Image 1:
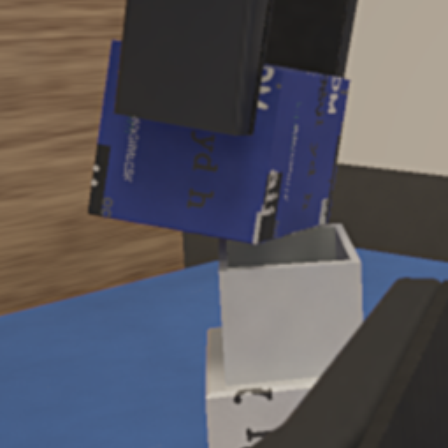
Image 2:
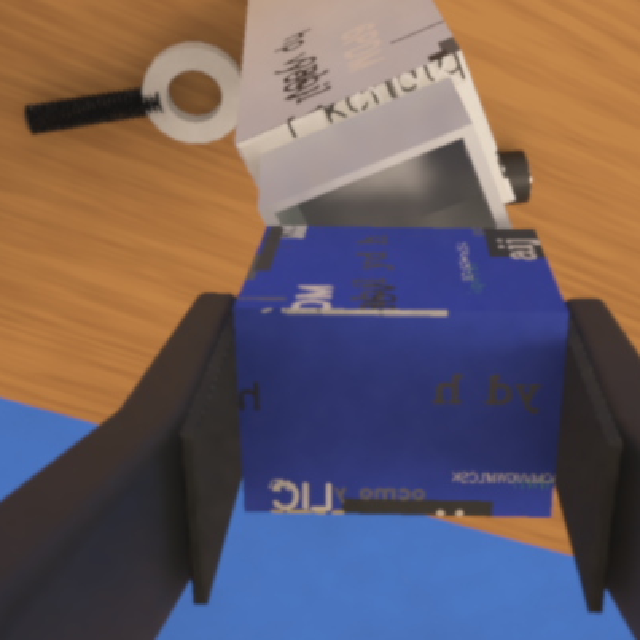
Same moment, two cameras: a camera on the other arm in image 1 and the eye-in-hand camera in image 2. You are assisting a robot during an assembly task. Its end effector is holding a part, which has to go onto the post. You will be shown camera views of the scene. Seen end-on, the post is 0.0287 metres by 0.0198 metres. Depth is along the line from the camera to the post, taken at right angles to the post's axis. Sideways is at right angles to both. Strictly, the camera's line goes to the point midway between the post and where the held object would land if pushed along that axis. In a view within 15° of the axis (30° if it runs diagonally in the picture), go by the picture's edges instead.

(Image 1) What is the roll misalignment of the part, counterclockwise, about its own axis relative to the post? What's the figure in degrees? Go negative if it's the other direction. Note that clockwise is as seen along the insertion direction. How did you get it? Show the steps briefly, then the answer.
Across its leading end, its midline runs from [141, 206] to [295, 233]
Matched to the post, that would run from [133, 209] to [299, 230]
So it's rolled about 22° clockwise
Final answer: -22

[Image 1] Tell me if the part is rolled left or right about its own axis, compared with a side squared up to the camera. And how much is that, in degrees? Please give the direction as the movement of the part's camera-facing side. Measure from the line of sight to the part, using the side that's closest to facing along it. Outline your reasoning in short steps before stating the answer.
Across its leading end, its midline runs from [141, 206] to [295, 233]
Square to the camera, that would run from [133, 209] to [299, 230]
So it's rolled about 21° left
Final answer: 21 degrees left

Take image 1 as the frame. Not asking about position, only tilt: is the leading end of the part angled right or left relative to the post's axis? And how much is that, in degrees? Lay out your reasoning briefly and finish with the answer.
Leading end at [218, 220]
10 mm back along its center line: [228, 157]
If it were straight, that would be at [215, 156]
The difference has a component of 12.8 px right
At about 6.87 px/mm, that's 12.8 / 6.87 = 1.9 mm
Its tail end leans asin(1.9 / 10) = 11° that way, so its leading end points left
Final answer: 11 degrees left

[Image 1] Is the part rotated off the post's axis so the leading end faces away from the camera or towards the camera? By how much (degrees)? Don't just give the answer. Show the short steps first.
Leading end at [218, 220]
10 mm back along its center line: [228, 157]
If it were straight, that would be at [215, 156]
The difference has a component of 0.5 px away from the camera
At about 0.95 px/mm, that's 0.5 / 0.95 = 0.5 mm
Its tail end leans asin(0.5 / 10) = 3° that way, so its leading end points towards the camera
Final answer: 3 degrees towards

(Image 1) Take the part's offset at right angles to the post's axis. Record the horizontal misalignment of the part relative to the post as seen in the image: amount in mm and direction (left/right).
9.7 mm left

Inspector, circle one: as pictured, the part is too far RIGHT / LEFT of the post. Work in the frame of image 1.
Left
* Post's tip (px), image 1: [285, 245]
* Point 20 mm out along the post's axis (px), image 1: [280, 119]
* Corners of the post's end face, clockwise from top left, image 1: [218, 230], [341, 223], [360, 262], [219, 271]
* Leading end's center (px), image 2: [399, 315]
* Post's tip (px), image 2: [393, 231]
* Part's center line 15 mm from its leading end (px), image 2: [398, 370]
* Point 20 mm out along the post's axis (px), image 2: [413, 319]
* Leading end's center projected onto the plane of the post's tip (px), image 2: [395, 298]
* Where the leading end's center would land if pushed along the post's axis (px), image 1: [219, 244]

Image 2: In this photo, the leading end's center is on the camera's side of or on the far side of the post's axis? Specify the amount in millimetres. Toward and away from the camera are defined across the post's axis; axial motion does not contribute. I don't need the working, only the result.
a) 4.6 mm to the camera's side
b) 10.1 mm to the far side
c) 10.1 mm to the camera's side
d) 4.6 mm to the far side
b
